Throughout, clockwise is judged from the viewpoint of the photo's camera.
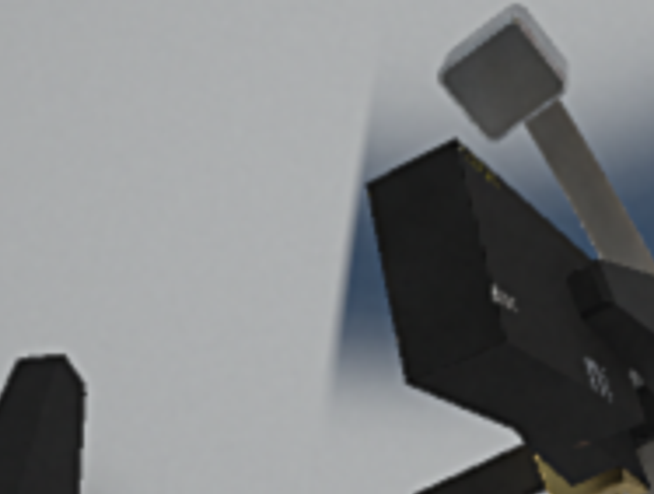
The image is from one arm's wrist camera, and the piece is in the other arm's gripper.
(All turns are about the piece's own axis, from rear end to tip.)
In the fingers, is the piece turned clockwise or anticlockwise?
clockwise
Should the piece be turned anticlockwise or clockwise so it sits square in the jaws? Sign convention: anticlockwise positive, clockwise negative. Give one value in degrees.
5
